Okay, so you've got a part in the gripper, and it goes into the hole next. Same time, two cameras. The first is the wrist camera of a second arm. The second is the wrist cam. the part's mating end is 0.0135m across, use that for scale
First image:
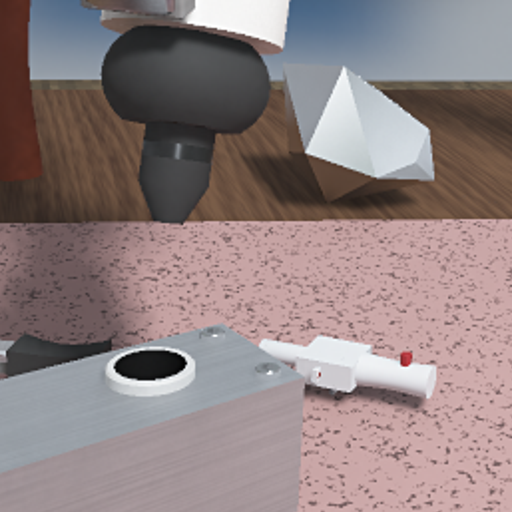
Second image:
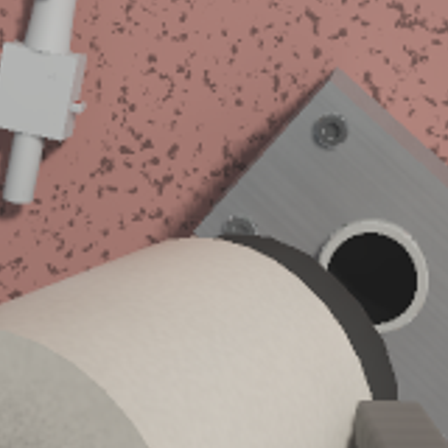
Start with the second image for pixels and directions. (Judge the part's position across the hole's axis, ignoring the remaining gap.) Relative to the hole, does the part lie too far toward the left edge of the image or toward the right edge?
It lies too far toward the left edge.
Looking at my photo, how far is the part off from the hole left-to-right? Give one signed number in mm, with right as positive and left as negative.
-3 mm
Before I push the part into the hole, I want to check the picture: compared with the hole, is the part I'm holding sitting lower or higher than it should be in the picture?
higher
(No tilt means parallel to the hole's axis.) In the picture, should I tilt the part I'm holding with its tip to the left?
Yes
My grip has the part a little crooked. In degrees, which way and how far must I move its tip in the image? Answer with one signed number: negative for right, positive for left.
19°
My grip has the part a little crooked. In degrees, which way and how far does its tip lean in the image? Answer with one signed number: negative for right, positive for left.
-19°
